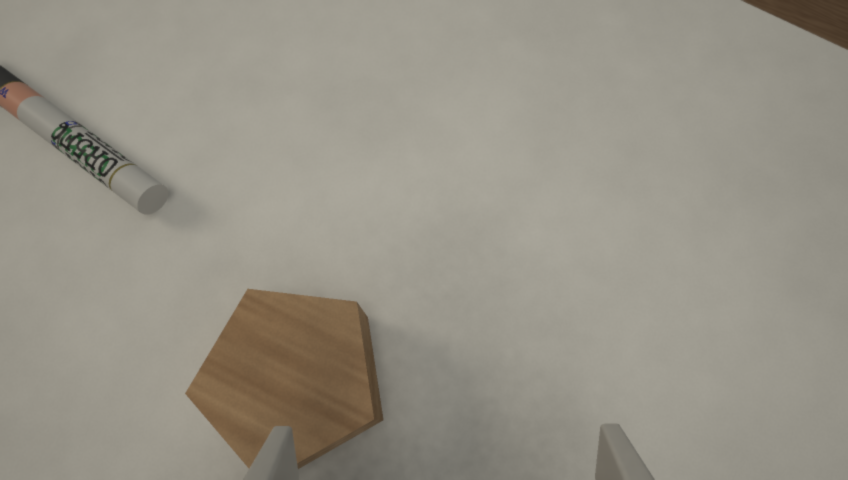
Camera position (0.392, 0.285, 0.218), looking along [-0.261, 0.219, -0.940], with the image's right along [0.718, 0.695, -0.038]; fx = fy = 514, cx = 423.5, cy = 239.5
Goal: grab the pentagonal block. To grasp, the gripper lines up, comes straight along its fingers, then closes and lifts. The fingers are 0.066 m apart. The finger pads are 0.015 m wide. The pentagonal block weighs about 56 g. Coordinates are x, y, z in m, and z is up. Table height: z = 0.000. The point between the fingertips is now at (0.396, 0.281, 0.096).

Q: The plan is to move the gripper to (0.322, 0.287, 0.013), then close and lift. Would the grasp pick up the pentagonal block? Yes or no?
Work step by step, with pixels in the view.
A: Open fingertips: (247, 297) and (406, 294)
Their height above the table: 0.013 m
Way in: a finger hits the pentagonal block at (221, 350).
Answer: No

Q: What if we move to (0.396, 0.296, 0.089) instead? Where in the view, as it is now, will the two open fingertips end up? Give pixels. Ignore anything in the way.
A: (350, 404) and (627, 402)

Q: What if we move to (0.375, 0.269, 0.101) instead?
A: (188, 425) and (492, 423)

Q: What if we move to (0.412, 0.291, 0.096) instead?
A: (381, 472) and (690, 471)
